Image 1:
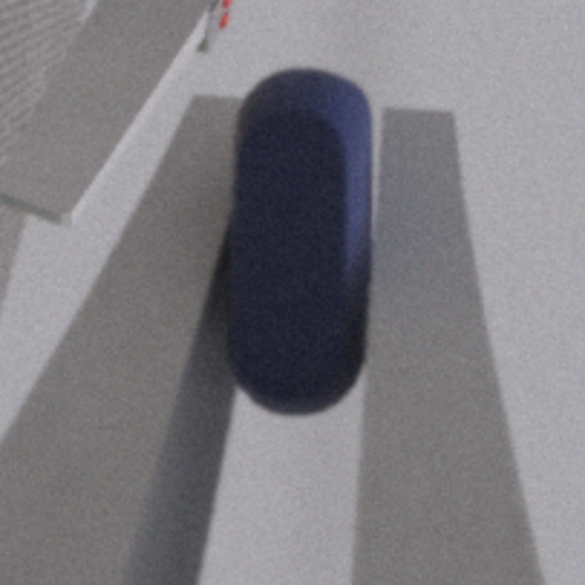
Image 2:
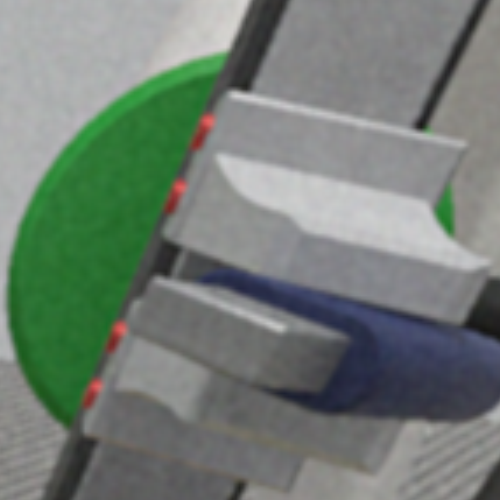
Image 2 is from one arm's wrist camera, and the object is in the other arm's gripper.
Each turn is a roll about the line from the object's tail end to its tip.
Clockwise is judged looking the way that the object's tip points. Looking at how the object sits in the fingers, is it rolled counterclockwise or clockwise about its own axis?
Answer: Counterclockwise

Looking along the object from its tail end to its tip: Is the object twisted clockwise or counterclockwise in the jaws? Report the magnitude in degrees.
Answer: 4° counterclockwise

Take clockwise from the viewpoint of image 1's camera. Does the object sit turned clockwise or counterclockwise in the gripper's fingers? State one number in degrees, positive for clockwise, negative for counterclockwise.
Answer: -4

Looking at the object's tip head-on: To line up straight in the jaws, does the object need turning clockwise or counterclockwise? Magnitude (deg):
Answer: 4° counterclockwise
